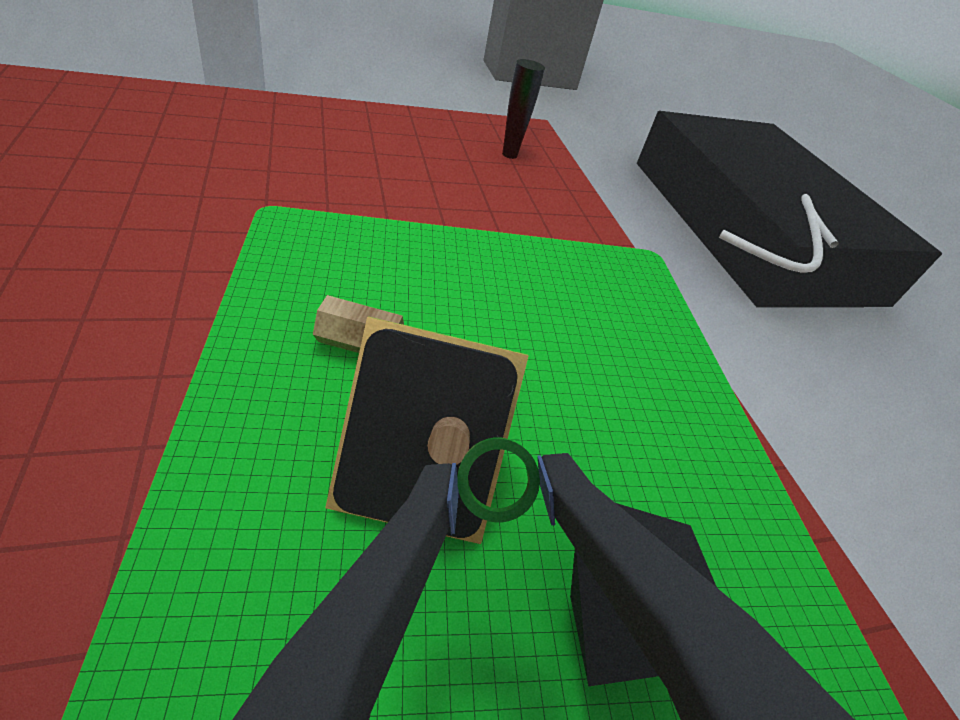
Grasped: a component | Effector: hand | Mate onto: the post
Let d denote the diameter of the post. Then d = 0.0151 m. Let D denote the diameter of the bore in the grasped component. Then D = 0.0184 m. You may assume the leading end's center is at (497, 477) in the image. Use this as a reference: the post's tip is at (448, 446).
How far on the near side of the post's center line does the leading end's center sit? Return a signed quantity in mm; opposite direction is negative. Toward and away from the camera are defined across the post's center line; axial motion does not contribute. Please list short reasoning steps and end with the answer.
Leading end at (497, 477), post at (448, 446)
Gap along the axis ≈ 32.0 mm
Pushed straight on, it lands at (495, 449)
Its miss has a component of 0.8 px to the far side
Scale that way ≈ 2.67 px/mm
Offset = 0.8 / 2.67 = 0.3 mm
Answer: -0.3

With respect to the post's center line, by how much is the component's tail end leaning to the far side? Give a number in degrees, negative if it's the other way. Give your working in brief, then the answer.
Leading end at (497, 477)
10 mm back along its center line: (499, 482)
If it were straight, that would be at (499, 488)
The difference has a component of 5.8 px to the near side
At about 3.35 px/mm, that's 5.8 / 3.35 = 1.7 mm
Its tail end leans asin(1.7 / 10) = 10° that way, so its leading end points to the far side
Answer: -10
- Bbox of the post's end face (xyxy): [427, 425, 468, 466]
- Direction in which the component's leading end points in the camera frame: [0.00, 0.07, 1.00]
